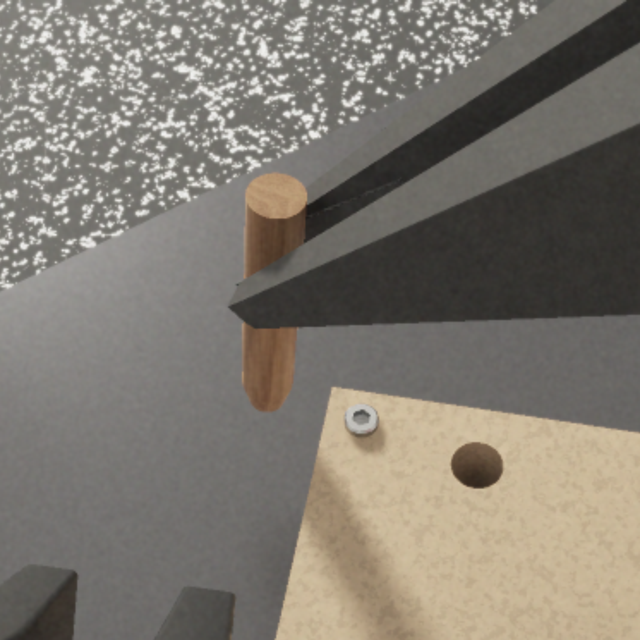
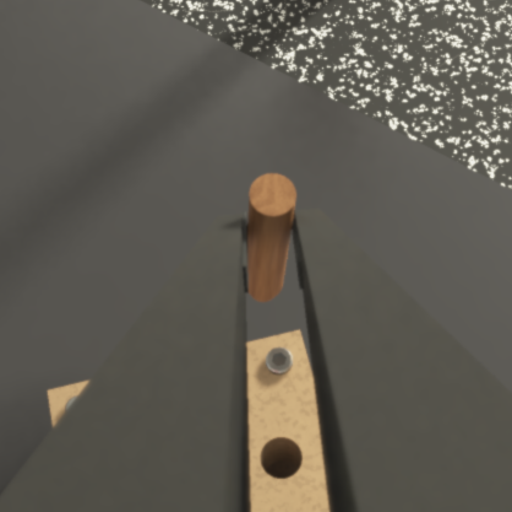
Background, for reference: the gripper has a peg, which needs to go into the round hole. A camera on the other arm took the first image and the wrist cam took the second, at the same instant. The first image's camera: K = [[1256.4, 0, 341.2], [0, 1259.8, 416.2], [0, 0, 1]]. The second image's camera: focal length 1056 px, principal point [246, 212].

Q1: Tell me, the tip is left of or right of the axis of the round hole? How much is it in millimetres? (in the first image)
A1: Left, 31 mm
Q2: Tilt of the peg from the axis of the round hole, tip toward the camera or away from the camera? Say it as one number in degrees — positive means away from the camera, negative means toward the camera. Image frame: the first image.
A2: -2
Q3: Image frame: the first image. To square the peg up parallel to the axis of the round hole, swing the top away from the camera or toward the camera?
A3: Toward
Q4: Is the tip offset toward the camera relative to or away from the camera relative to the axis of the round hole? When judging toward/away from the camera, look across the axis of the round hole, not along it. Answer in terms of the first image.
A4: Away
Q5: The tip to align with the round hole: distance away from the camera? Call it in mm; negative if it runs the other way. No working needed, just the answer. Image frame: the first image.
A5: -10
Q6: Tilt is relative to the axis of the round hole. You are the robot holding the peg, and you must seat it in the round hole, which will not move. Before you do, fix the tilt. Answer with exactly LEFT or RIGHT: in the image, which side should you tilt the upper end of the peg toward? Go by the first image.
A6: LEFT
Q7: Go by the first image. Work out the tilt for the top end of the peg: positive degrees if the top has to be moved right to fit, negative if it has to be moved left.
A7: -5°
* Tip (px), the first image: [266, 397]
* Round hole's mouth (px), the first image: [477, 465]
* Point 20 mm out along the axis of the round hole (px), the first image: [488, 392]
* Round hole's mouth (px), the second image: [281, 457]
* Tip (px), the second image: [262, 289]
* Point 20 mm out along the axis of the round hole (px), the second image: [278, 425]
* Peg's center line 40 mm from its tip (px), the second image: [271, 203]
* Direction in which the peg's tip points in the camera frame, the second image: [-0.02, 0.42, 0.91]
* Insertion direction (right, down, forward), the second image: [0.05, 0.47, 0.88]
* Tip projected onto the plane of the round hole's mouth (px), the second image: [263, 294]
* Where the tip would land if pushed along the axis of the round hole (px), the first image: [268, 406]
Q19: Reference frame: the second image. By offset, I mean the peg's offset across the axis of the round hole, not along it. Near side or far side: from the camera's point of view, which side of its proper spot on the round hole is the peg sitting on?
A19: Far side
